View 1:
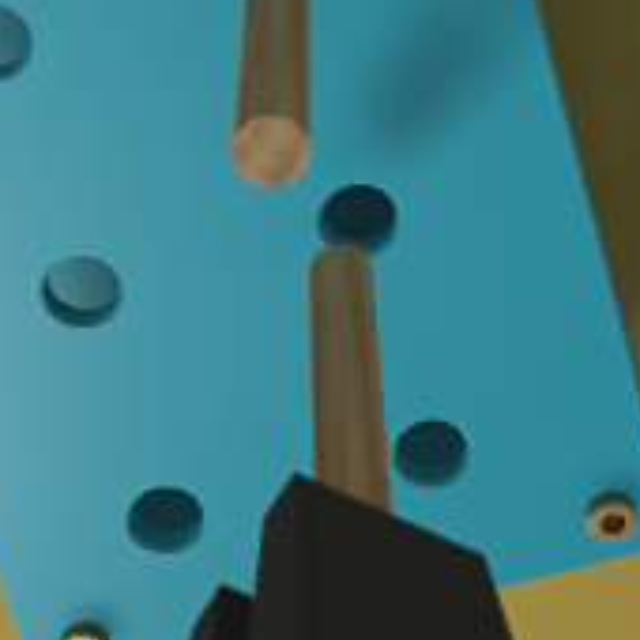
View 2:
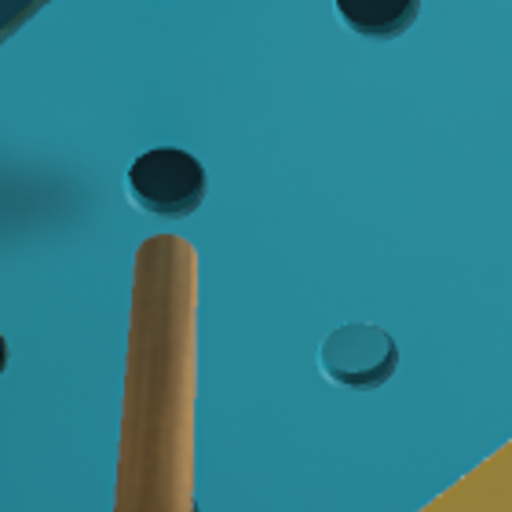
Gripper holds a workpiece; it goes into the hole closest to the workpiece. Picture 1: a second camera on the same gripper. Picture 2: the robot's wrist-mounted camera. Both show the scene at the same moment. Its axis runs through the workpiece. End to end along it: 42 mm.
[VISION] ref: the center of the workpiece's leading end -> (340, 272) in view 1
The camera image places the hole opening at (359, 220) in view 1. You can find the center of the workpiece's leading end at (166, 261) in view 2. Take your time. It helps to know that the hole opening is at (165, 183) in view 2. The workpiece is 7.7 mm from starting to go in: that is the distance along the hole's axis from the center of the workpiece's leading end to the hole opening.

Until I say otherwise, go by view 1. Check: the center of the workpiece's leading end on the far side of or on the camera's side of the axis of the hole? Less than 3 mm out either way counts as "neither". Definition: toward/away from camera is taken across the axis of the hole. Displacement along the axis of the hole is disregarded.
neither
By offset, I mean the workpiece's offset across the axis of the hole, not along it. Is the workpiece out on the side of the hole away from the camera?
No
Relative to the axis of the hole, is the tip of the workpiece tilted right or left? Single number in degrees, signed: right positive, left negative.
-1
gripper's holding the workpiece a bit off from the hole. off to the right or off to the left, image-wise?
to the left
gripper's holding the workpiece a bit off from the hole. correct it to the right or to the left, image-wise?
to the right
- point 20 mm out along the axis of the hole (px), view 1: (367, 394)
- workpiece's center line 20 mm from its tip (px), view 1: (350, 462)
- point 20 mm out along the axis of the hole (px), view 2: (164, 346)
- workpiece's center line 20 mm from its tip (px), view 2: (156, 449)
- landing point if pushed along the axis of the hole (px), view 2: (166, 203)
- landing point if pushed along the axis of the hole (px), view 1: (339, 212)
